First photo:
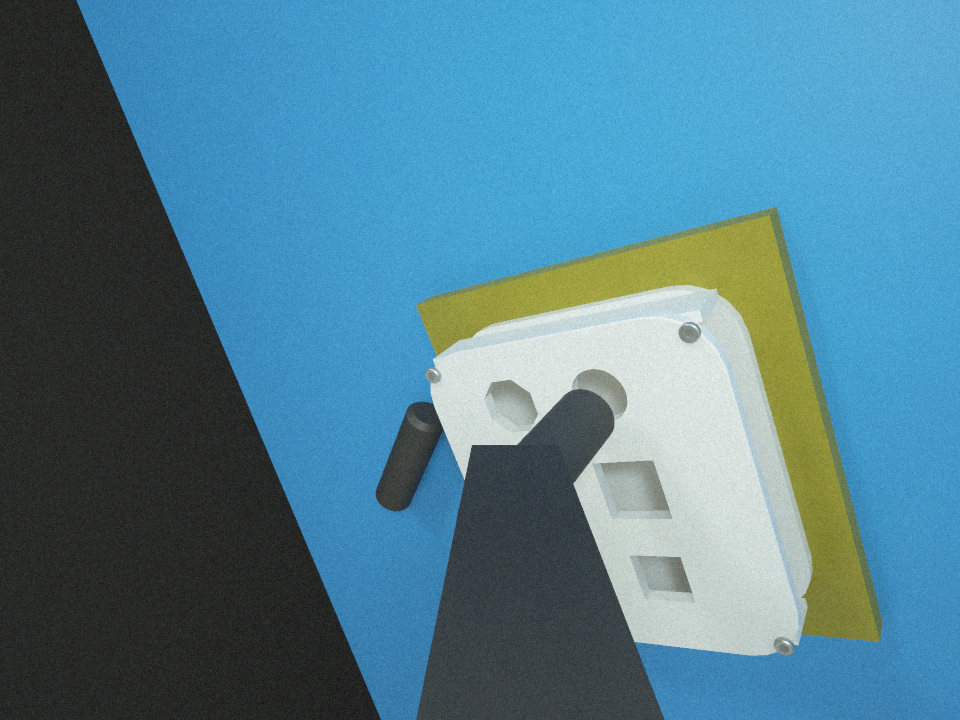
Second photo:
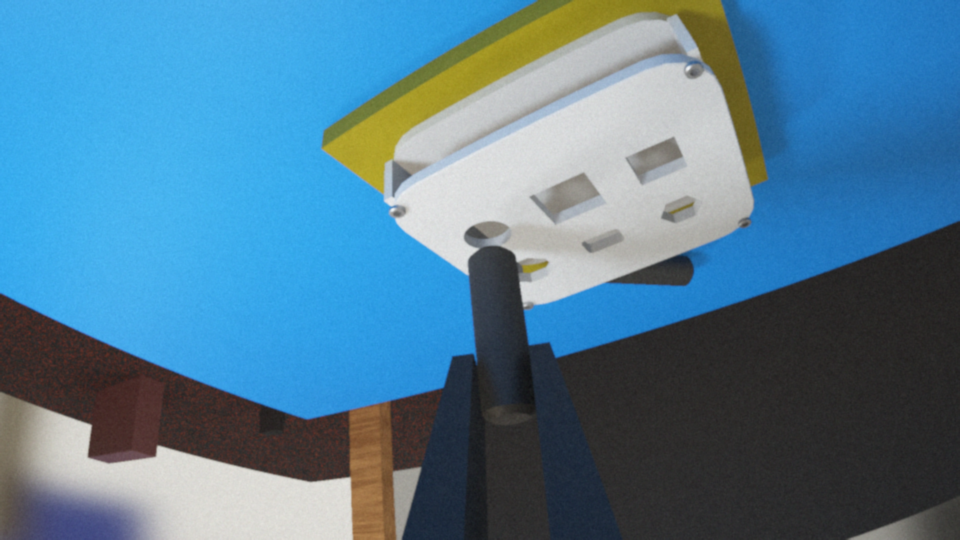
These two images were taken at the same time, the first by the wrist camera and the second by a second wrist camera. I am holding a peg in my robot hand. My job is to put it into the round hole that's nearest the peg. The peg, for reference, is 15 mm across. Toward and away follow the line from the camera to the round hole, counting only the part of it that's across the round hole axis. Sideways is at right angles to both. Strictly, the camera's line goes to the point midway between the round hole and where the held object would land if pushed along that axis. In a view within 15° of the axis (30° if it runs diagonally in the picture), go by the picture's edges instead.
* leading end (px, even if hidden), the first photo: [589, 412]
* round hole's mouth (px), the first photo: [598, 396]
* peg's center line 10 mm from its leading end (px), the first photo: [572, 431]
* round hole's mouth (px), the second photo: [487, 235]
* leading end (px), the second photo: [491, 255]
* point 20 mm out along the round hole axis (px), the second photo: [494, 290]
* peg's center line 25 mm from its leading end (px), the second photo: [500, 329]
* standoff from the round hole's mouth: 8.0 mm
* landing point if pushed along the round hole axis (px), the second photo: [488, 233]
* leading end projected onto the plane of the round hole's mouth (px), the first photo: [601, 398]
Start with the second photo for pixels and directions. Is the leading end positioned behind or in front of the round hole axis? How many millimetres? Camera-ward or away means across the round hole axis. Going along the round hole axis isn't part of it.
0.8 mm in front
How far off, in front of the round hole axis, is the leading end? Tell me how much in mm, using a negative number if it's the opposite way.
0.8
